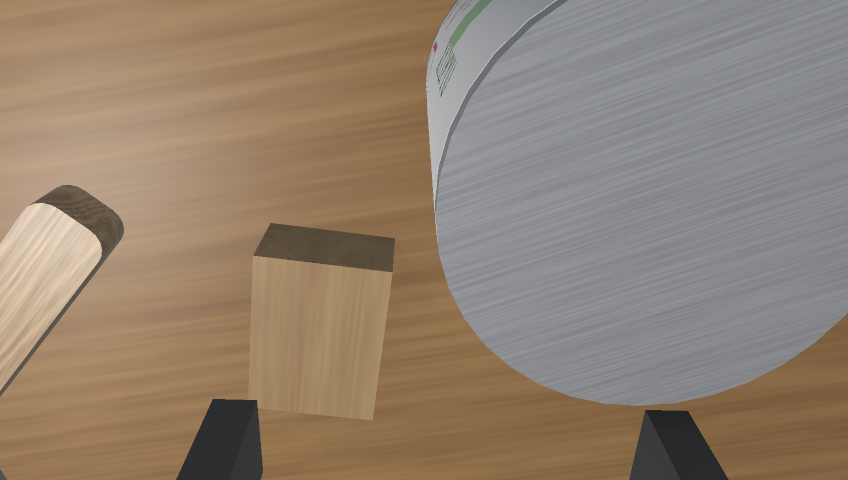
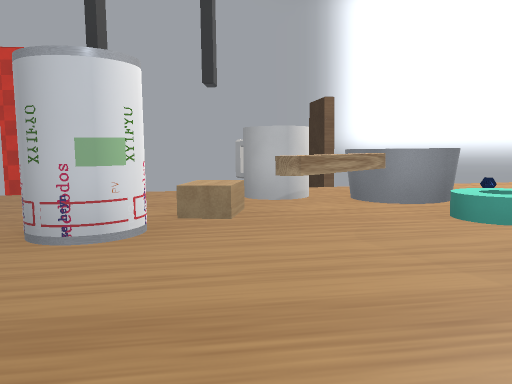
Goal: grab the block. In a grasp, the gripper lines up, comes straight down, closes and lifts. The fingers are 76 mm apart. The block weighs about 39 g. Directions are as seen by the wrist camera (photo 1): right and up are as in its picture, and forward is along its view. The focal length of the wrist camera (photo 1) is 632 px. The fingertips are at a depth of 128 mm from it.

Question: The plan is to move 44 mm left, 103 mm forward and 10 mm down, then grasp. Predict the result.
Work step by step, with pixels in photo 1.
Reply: Open fingertips: [214, 375] and [422, 380]
Their height above the table: 11 mm
Way in: clear.
The fingers overlap it by 15 mm from their tips.
Width at the pads: 44 mm
Once gripped, the pads press on it head-on.
Weight: about 39 g
Center of mass: [321, 322], 25 mm horizontally from the middle of where it's gripped
The pads can hold that.
Answer: It's held firmly, and lifts cleanly.

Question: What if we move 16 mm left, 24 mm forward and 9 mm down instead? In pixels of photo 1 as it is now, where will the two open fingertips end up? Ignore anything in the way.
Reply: [219, 438] and [534, 446]

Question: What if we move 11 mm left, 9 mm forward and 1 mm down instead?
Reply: [222, 424] and [572, 432]
